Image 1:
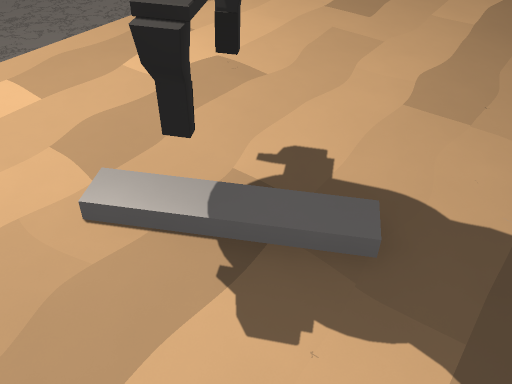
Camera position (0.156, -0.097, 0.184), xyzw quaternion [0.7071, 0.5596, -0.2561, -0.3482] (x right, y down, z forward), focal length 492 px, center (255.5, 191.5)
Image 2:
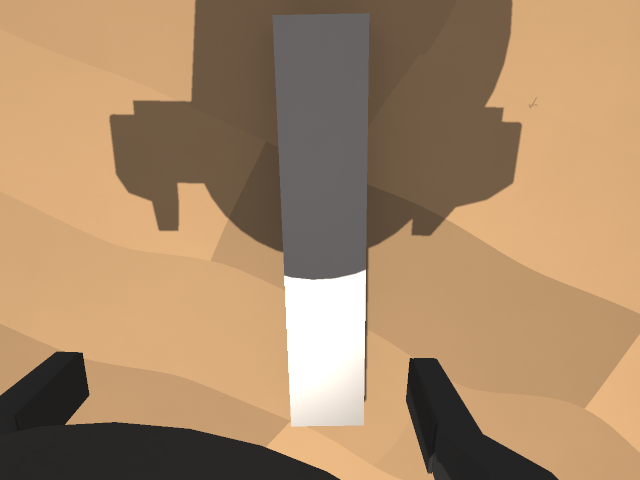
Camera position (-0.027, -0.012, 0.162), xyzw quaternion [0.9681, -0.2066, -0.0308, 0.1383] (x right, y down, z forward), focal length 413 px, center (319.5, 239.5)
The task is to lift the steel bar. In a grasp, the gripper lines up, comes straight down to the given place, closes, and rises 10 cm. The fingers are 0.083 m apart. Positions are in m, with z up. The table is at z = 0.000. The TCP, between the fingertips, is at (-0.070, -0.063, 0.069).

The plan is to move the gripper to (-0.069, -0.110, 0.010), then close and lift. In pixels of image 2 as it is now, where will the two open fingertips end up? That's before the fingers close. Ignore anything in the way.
(227, 379) and (423, 383)

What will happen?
It swings in the fingers, since they grip too far from its center of mass.

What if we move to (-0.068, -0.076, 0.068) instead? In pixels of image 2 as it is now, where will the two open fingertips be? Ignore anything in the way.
(122, 407) and (431, 412)

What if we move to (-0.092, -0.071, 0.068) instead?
(38, 426) and (344, 431)

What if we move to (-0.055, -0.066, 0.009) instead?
(206, 277) and (415, 281)
